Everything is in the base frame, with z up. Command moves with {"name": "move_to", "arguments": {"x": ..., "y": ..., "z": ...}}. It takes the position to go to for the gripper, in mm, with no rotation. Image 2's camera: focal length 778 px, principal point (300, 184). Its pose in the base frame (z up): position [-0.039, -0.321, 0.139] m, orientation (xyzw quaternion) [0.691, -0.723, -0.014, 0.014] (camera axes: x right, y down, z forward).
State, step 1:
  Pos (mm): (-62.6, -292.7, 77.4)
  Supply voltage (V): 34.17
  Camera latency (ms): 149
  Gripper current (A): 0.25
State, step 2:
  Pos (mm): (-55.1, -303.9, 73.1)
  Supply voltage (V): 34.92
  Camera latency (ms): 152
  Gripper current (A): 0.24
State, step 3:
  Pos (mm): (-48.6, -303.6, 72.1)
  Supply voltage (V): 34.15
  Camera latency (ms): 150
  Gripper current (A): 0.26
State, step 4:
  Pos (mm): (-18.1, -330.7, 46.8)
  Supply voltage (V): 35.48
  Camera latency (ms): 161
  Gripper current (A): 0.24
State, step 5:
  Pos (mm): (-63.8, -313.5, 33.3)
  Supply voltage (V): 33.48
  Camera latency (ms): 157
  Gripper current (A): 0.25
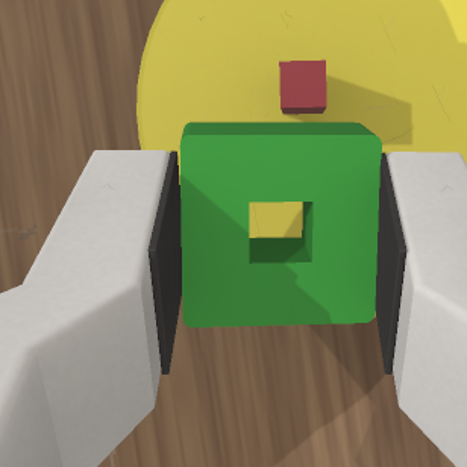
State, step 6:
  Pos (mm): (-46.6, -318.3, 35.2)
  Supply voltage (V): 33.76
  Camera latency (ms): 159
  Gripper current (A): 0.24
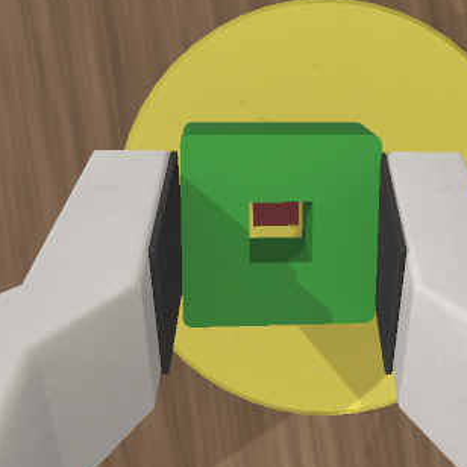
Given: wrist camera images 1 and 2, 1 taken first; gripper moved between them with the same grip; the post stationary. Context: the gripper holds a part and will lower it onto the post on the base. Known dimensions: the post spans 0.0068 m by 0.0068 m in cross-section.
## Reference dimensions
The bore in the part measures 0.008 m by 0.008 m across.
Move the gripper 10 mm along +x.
{"name": "move_to", "arguments": {"x": -36.6, "y": -318.3, "z": 35.2}}

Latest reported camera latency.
159 ms
